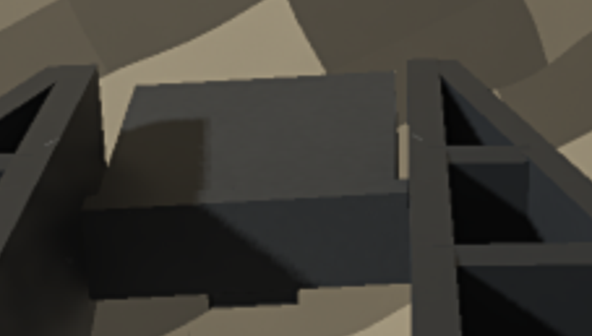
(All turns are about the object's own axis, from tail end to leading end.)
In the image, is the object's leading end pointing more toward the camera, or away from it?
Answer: Away

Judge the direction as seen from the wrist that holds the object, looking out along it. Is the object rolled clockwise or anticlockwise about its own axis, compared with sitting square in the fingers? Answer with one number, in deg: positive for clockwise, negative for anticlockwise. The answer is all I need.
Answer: -2
